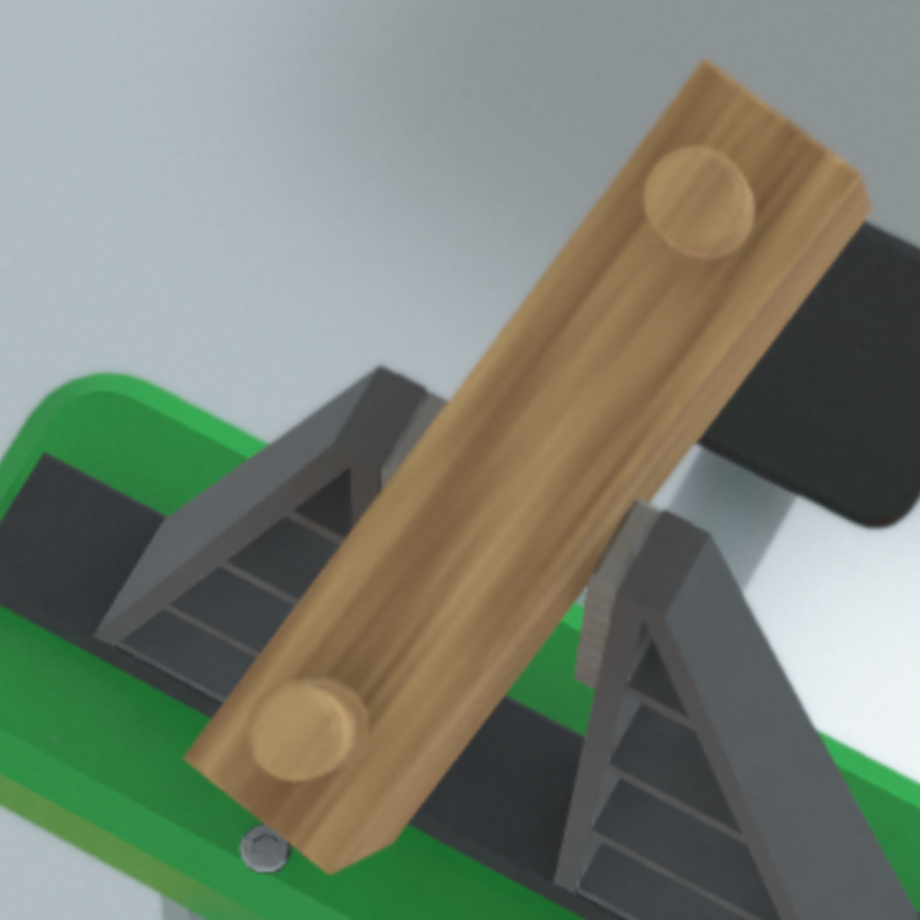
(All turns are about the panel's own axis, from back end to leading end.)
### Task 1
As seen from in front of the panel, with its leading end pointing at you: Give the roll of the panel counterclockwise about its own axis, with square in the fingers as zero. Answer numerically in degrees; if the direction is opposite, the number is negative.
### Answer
-10
